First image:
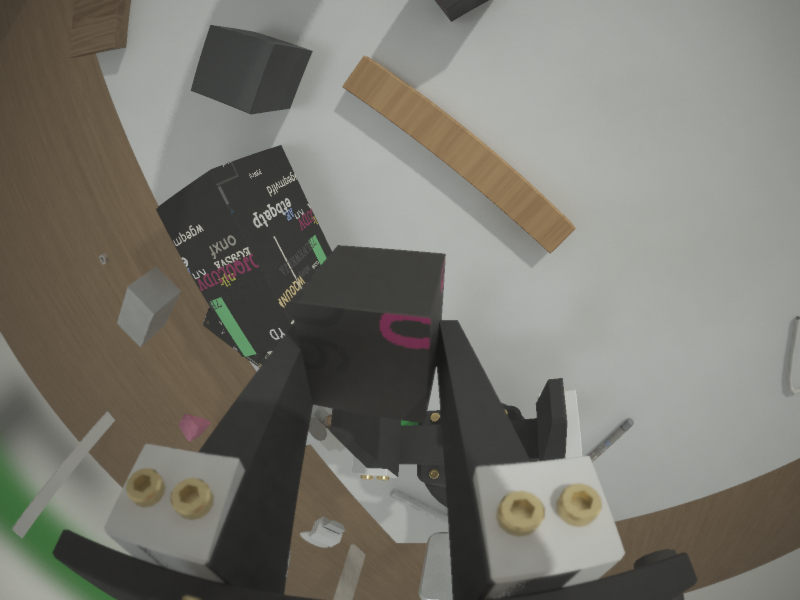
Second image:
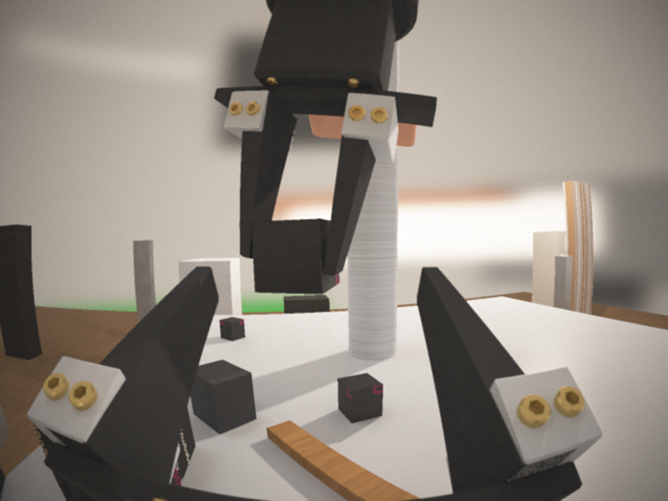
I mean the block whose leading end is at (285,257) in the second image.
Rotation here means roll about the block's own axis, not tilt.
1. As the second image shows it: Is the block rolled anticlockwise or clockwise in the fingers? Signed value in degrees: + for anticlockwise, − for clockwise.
11

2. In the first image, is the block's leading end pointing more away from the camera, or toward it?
Away

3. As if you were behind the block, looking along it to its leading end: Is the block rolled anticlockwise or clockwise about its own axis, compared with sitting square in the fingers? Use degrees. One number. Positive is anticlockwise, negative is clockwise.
-11

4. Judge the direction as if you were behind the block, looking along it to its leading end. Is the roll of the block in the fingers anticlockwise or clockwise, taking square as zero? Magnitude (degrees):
11° clockwise
